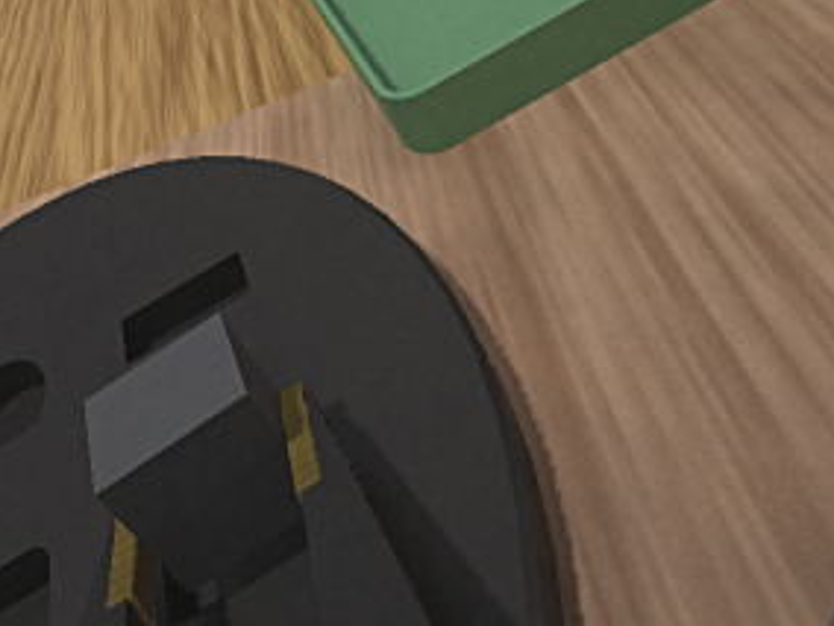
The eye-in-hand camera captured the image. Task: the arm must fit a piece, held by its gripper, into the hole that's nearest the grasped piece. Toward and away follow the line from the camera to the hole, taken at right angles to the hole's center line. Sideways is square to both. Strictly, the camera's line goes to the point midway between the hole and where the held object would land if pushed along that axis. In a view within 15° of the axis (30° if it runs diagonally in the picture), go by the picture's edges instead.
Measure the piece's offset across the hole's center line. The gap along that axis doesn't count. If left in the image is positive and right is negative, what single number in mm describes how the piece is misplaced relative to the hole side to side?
-5.0 mm
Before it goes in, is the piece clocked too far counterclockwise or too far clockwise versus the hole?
counterclockwise
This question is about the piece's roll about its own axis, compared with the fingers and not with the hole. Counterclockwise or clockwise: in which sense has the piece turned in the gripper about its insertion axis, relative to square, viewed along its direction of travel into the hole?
Counterclockwise
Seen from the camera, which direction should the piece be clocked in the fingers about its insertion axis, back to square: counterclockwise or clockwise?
clockwise
